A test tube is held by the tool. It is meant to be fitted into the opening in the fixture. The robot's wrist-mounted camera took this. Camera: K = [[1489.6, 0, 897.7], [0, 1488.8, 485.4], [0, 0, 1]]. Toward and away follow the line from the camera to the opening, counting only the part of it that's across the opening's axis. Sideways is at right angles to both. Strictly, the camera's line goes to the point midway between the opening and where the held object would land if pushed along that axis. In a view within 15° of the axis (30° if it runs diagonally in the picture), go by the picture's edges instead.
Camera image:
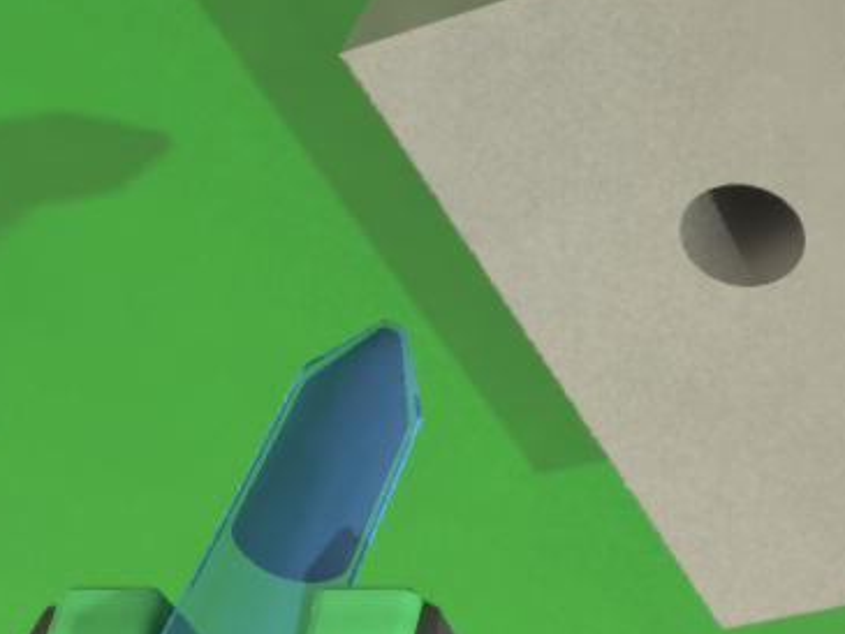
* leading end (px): (391, 330)
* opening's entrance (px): (742, 237)
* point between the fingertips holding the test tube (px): (259, 611)
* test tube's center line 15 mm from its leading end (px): (327, 467)
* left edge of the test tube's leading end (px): (376, 325)
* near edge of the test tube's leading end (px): (393, 320)
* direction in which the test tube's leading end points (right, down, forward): [0.06, -0.71, 0.70]
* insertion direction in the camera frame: [0.03, -0.72, 0.70]
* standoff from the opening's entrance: 6.8 mm
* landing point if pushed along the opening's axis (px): (414, 275)
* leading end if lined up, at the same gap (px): (733, 292)
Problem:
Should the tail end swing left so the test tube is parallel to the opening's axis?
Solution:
no
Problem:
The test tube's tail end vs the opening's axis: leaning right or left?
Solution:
left
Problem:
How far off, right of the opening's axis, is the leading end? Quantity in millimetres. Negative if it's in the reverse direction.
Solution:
-23.1
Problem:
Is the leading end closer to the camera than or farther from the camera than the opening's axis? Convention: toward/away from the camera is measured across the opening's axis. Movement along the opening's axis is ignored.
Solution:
farther
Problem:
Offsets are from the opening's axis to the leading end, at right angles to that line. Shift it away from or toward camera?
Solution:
Toward
